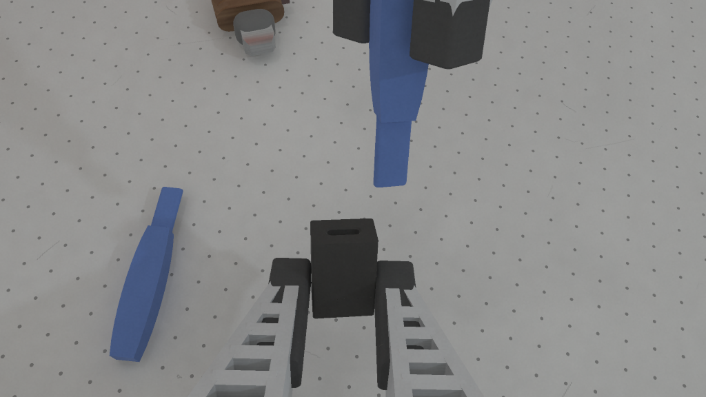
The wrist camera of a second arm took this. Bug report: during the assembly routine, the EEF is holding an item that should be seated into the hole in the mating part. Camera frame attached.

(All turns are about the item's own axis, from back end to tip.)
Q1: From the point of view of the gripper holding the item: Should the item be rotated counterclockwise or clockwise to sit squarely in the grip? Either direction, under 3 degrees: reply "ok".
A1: counterclockwise
